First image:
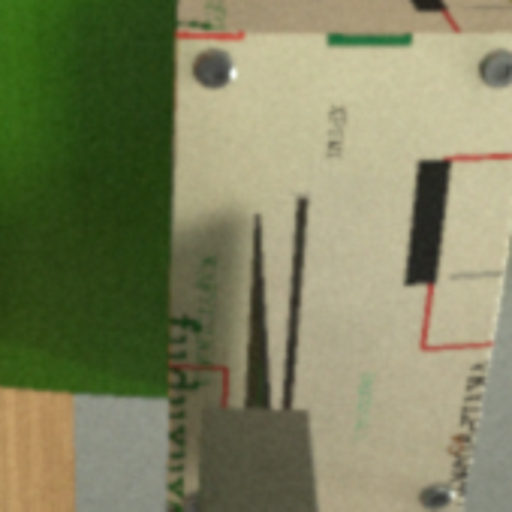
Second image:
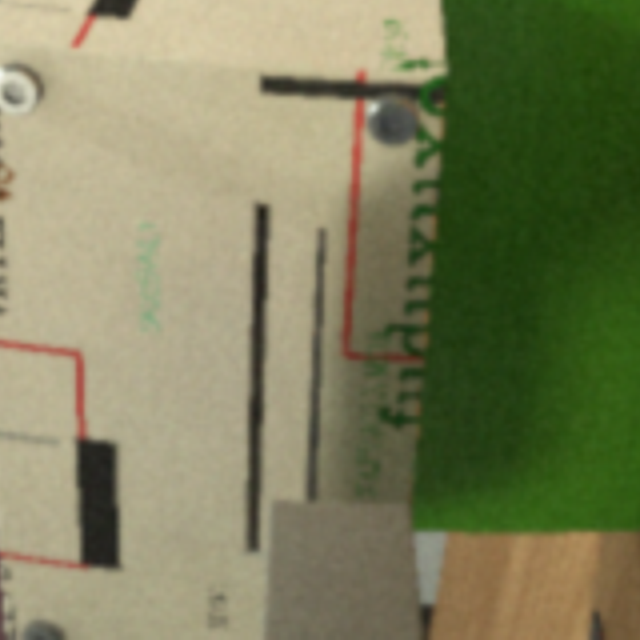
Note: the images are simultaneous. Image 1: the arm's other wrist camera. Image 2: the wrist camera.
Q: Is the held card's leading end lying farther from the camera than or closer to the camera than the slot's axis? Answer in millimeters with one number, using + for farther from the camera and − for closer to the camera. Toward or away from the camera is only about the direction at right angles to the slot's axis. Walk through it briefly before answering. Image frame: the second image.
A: The second image: leading end at (313, 412), slot at (256, 392)
The first image: leading end at (250, 353), slot at (292, 338)
Let g be the gap along the axis, d the offset away from the second image's camera, and s the offset to the right in the second image
s ≈ 6.9 mm
In the second image it looks 1.5 mm out along the axis: 0.59 g + 0.8 d - 0.03 s = 1.5
In the first image it looks 1.8 mm out along the axis: 0.6 g - 0.78 d - 0.18 s = 1.8
Solving: g = 4.0 mm, d = -0.8 mm
So: -0.8
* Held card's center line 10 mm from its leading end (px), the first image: (251, 391)
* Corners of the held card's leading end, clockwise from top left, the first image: (254, 220), (260, 220), (246, 466), (240, 466)
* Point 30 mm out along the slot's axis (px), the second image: (231, 550)
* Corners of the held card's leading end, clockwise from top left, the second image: (317, 236), (325, 236), (309, 560), (302, 560)
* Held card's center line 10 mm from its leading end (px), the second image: (311, 463)
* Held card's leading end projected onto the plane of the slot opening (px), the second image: (314, 394)
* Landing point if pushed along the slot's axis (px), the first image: (248, 339)
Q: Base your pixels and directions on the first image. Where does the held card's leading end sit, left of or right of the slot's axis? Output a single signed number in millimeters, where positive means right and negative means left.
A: -6.9
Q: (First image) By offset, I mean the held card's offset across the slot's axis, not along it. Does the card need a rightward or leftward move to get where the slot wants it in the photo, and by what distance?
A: Rightward, 6.9 mm
